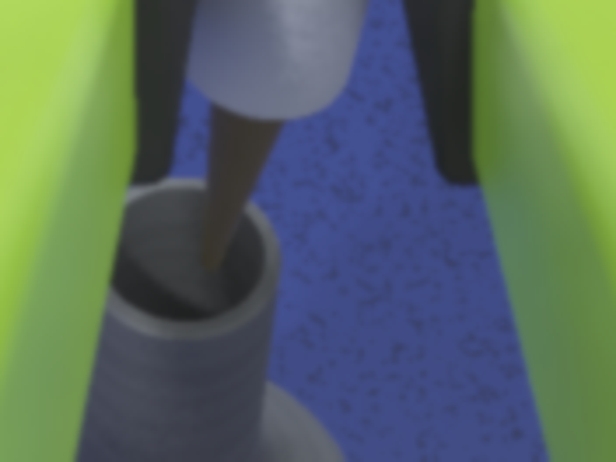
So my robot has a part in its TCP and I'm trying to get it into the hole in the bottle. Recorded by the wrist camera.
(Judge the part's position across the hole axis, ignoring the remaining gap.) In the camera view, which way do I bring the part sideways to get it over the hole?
To the left
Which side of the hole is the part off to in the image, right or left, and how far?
Right, 2.3 mm
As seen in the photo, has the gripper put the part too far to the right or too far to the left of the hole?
It has put it too far to the right.
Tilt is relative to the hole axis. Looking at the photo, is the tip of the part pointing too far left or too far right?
It's pointing too far left.
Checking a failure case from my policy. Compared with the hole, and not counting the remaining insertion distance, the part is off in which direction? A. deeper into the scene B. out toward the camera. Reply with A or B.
B
